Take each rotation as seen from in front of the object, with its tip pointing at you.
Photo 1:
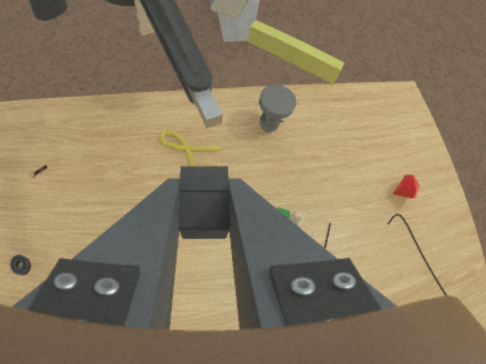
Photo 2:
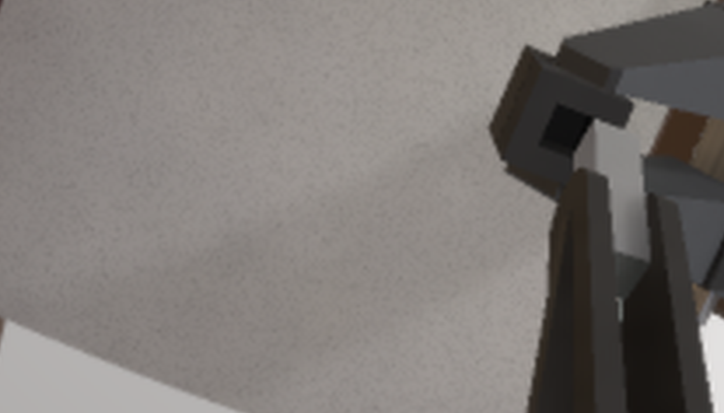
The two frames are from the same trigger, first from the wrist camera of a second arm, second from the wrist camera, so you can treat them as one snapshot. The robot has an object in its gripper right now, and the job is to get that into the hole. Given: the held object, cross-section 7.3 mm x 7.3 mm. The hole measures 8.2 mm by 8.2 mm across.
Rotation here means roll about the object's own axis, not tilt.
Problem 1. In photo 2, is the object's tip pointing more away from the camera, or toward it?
Away
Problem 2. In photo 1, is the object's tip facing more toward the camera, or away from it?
Toward
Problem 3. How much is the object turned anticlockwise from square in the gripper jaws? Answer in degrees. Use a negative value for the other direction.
0
